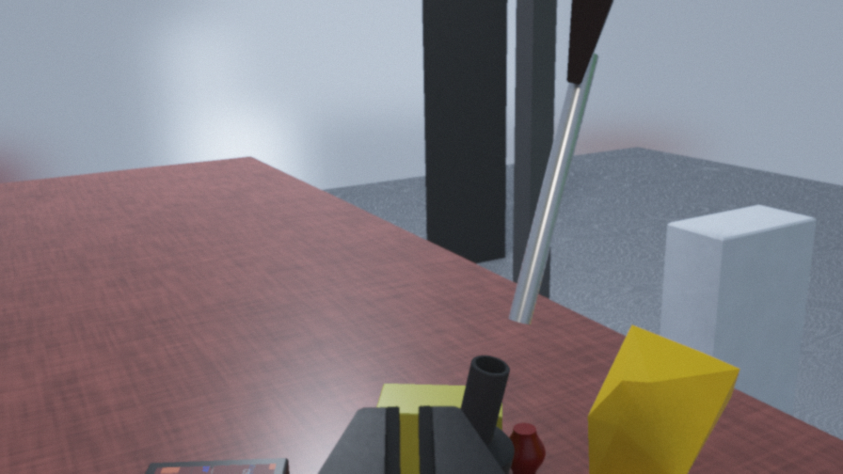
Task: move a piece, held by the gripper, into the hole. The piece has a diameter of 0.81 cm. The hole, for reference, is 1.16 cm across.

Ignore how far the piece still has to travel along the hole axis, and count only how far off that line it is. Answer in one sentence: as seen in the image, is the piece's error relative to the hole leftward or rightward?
Its error is rightward.
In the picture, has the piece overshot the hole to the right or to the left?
It has overshot to the right.
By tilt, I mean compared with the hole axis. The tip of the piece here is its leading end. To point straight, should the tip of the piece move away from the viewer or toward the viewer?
away
